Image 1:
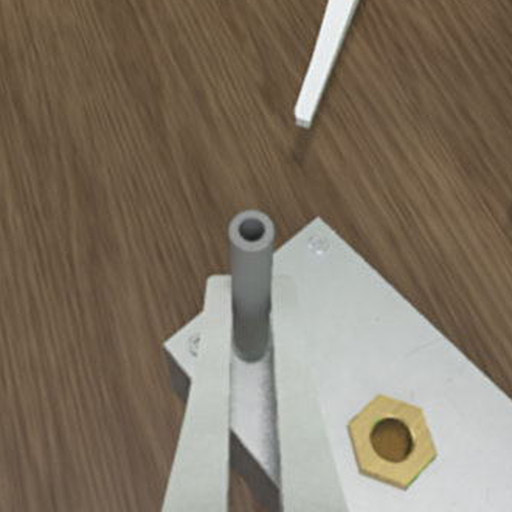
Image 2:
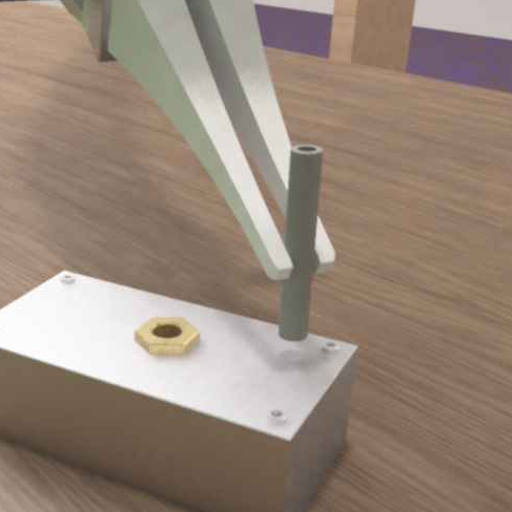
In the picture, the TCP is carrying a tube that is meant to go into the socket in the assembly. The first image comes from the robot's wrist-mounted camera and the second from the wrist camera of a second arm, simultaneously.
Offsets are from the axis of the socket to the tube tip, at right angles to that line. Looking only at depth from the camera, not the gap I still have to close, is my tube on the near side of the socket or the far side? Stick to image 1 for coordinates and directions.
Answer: It's on the far side.
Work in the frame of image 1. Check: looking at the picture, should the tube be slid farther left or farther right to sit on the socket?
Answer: Farther right
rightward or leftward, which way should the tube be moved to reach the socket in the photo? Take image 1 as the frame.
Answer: rightward
